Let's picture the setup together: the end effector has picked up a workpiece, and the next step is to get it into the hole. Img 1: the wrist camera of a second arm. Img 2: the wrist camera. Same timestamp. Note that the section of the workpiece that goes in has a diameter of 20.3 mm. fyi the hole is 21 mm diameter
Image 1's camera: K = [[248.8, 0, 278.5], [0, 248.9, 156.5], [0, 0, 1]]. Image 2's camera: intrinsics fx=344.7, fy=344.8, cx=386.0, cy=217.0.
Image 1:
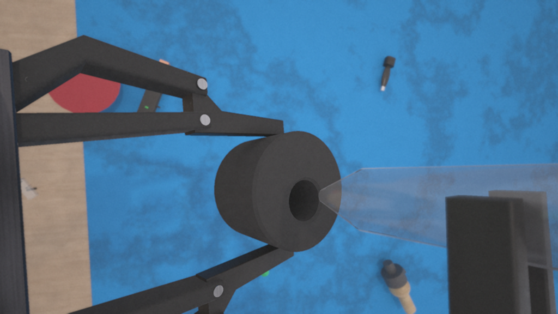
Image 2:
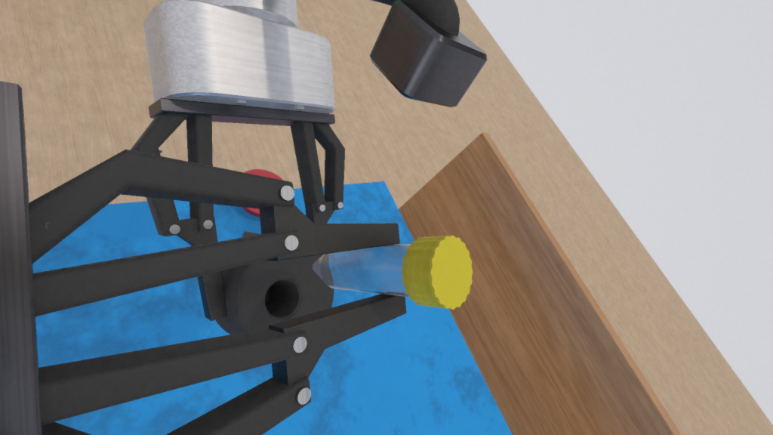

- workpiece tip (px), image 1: (322, 195)
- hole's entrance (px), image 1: (306, 200)
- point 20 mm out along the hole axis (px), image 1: (337, 204)
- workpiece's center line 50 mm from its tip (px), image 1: (492, 210)
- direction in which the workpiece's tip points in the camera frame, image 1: [-0.62, 0.06, 0.78]
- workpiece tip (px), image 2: (316, 266)
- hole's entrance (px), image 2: (283, 298)
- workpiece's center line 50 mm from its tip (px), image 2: (384, 269)
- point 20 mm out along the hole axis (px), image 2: (303, 301)
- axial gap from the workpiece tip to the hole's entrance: 27.4 mm
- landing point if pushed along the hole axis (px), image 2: (289, 266)
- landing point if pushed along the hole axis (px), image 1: (279, 191)

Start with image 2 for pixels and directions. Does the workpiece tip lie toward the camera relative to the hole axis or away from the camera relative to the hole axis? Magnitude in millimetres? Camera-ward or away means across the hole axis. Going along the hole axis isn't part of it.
away, 0.8 mm

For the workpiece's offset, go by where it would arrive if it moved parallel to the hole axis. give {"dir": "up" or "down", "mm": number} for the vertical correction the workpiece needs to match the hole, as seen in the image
{"dir": "down", "mm": 18.2}

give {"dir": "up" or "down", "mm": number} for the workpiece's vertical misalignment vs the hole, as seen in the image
{"dir": "up", "mm": 18.2}

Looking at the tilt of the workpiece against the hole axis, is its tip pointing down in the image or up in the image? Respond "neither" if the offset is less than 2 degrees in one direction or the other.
neither

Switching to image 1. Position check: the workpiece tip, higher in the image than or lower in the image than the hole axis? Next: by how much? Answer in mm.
higher, 2.8 mm
